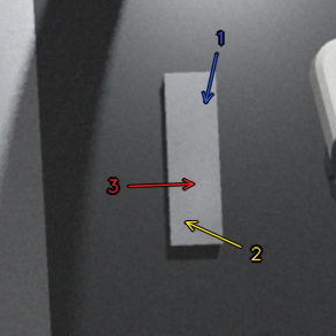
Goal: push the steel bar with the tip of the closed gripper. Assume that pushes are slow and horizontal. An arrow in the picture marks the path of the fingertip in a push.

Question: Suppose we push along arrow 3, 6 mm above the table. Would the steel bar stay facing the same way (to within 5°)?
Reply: No.
